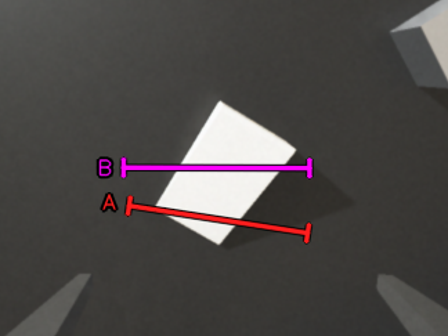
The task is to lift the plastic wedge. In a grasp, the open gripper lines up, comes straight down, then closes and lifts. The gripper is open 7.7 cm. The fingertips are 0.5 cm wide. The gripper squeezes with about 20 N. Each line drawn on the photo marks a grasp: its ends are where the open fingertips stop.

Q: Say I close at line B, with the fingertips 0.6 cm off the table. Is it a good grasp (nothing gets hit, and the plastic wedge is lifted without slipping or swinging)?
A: Yes.
